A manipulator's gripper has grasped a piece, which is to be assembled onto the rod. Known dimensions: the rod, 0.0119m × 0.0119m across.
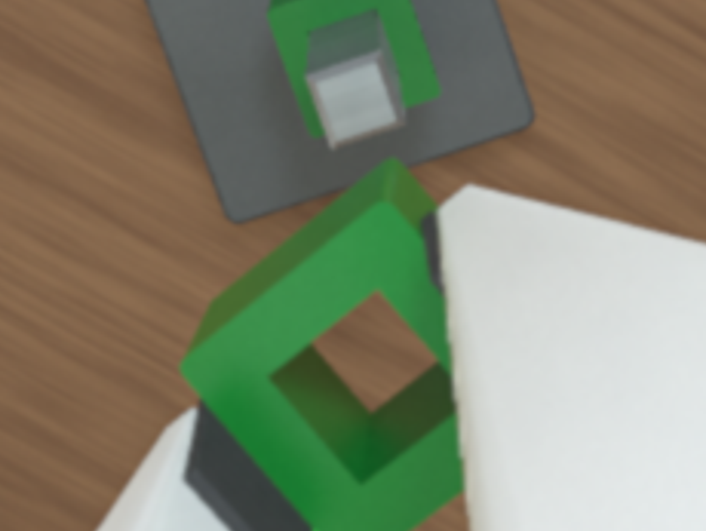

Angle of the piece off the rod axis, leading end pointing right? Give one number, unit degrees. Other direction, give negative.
4
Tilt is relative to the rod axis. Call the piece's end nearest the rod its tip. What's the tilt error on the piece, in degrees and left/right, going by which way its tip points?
4° right
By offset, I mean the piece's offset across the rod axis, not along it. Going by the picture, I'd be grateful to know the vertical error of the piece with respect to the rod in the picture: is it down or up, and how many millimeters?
Down, 1.7 mm
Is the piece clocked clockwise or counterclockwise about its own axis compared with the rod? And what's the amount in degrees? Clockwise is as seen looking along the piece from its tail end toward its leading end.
counterclockwise, 21°
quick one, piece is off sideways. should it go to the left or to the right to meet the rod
to the left
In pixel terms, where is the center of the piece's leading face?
(378, 324)
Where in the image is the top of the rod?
(356, 101)
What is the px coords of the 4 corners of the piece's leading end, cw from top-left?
(204, 305), (393, 152), (557, 344), (364, 492)
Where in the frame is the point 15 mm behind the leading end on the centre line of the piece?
(370, 380)
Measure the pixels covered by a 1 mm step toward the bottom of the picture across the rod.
6.6
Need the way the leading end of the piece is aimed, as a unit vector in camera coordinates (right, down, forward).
[0.12, -0.12, 0.99]
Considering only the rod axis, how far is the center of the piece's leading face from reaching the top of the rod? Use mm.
Hard to tell when looking along the axis: probably 83 to 109 mm. A side view would settle it.
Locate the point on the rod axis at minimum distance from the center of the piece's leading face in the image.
(365, 307)
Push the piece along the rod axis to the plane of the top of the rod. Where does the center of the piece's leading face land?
(364, 113)
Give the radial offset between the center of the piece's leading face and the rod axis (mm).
2.1 mm
